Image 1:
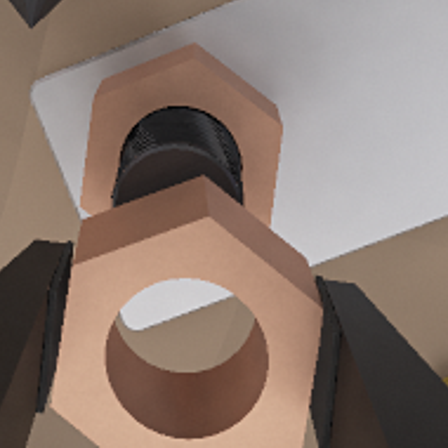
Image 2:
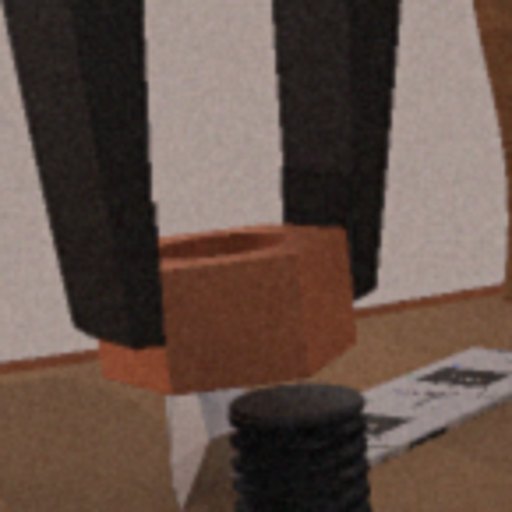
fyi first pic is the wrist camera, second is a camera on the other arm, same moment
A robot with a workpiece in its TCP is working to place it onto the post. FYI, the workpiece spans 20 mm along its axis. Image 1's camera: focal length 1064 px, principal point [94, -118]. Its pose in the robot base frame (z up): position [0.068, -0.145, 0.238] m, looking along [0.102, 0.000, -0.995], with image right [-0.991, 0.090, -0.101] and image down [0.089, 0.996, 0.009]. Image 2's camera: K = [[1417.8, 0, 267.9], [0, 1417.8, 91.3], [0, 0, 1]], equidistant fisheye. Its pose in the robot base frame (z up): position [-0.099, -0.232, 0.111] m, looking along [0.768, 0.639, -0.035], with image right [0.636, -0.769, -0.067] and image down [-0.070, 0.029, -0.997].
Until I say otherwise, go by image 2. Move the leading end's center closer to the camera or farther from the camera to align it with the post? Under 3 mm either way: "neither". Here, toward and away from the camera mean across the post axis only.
closer
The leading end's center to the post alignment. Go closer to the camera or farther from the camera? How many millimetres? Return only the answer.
9 mm closer
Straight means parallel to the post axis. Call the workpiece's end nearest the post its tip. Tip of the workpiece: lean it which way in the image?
Left
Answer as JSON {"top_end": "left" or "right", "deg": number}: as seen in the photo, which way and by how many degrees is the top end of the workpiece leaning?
{"top_end": "left", "deg": 3}
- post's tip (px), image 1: [177, 210]
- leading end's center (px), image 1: [183, 301]
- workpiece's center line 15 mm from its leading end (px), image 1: [185, 342]
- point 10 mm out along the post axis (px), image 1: [175, 229]
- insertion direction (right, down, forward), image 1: [0.10, -0.01, 0.99]
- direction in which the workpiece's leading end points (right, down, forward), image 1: [0.06, -0.04, 1.00]
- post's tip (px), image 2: [296, 399]
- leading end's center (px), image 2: [230, 361]
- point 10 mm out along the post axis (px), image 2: [292, 341]
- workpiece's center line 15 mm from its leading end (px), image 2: [220, 276]
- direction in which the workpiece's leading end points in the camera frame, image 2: [0.11, 0.99, 0.04]
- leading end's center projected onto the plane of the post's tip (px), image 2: [233, 390]
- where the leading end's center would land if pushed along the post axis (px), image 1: [184, 289]
